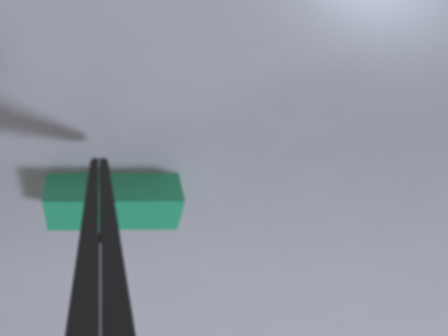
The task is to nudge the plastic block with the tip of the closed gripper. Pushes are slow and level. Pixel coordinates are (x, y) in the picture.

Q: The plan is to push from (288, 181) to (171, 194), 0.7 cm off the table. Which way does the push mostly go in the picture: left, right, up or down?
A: left

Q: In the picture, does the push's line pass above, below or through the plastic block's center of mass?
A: Through it

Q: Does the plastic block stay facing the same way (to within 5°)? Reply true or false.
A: true
